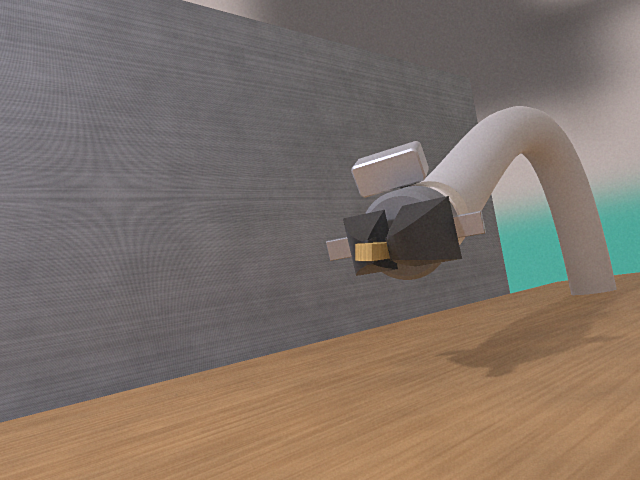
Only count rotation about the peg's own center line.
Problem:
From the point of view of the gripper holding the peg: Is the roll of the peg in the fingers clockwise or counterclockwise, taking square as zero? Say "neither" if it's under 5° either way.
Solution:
Counterclockwise
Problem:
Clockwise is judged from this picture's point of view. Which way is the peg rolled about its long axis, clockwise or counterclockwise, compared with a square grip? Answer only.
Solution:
Clockwise
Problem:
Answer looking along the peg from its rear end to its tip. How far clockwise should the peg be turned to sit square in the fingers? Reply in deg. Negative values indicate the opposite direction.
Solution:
11
